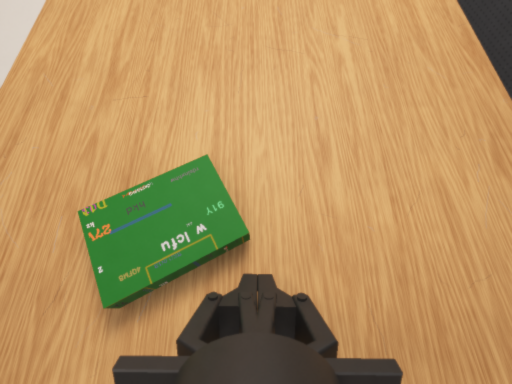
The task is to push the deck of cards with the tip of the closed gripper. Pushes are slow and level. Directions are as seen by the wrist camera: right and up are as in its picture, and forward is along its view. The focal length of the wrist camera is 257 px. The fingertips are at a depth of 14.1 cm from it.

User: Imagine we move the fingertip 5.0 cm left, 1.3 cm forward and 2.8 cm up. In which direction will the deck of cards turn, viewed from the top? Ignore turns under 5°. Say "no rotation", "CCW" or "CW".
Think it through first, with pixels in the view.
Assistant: The push goes from [257, 287] to [174, 233].
In the view, it goes mostly left.
The center of mass is at [166, 225].
The push's line passes through the center of mass.
Pushing left, through the center of mass, slides it with almost no turn.
Answer: no rotation

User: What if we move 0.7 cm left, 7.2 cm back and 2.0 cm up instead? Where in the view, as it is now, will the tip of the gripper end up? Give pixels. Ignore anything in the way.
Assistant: [232, 312]

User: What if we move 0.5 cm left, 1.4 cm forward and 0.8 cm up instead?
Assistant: [248, 266]
